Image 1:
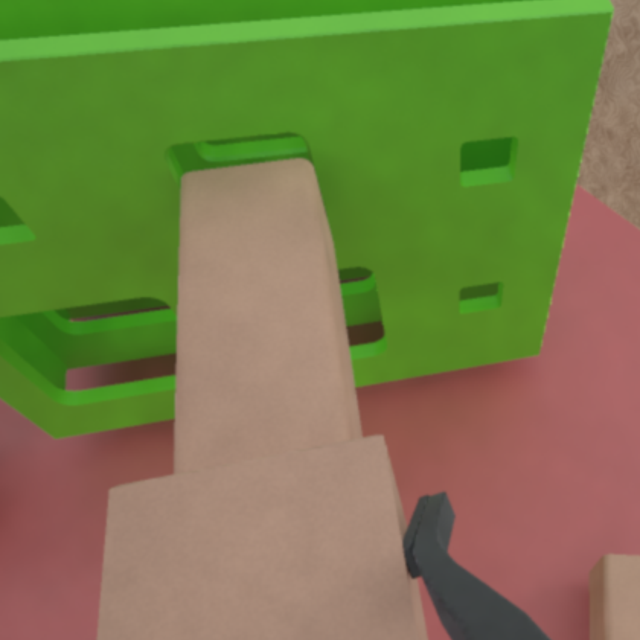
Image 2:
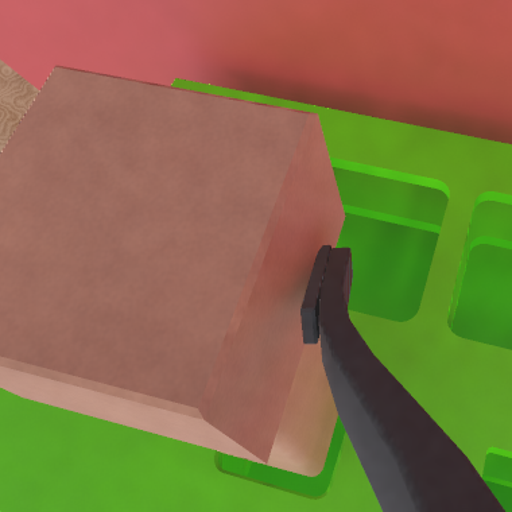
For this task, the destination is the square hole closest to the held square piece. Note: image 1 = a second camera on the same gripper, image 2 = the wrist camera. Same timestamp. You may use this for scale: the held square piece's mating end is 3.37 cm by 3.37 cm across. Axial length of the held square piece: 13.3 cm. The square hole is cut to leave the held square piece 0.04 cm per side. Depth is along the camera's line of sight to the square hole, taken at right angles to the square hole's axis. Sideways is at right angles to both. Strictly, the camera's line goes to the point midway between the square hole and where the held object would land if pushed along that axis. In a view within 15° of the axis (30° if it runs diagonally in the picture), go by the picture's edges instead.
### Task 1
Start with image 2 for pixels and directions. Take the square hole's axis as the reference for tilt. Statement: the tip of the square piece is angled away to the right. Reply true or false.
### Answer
true
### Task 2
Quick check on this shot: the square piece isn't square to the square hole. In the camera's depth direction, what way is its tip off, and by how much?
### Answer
Away from the camera, 5°
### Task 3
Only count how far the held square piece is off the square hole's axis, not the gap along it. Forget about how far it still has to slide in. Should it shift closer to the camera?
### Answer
Yes
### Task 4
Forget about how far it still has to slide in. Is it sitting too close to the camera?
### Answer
No
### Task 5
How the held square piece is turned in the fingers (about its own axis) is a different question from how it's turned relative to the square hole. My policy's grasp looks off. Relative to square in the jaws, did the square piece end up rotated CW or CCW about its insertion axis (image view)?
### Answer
CW
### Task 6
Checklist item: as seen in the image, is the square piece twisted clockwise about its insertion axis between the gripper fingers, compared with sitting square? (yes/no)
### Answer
Yes
